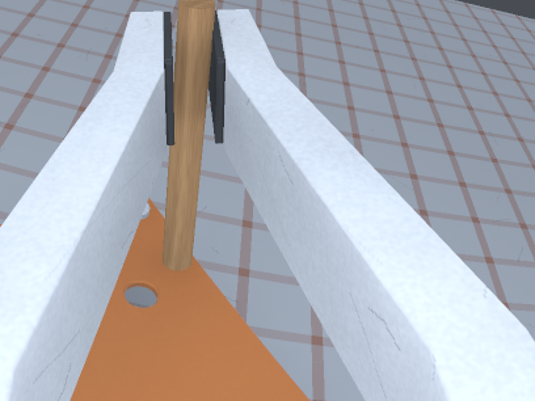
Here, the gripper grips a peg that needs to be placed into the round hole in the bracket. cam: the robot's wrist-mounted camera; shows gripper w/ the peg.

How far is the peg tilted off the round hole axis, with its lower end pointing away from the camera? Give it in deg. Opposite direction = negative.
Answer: -2
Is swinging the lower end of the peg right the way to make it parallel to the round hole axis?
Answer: no
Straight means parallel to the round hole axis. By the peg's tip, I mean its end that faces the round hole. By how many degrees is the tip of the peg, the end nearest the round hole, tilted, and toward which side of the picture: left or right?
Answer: 7° to the right
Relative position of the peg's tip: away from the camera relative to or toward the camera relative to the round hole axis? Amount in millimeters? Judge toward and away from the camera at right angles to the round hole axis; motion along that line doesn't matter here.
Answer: away, 11 mm
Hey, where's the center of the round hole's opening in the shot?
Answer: (141, 293)
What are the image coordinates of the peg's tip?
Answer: (177, 260)
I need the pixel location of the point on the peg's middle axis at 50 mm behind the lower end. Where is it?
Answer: (193, 56)
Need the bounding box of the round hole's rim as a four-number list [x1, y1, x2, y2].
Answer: [124, 281, 157, 306]
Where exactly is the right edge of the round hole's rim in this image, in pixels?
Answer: (157, 297)
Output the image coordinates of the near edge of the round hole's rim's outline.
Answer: (138, 305)
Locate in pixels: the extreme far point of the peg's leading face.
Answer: (179, 251)
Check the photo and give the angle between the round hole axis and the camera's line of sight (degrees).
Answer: 40°
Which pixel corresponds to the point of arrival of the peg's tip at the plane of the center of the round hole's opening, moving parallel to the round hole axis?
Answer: (176, 262)
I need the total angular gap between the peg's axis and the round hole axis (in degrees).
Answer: 7°
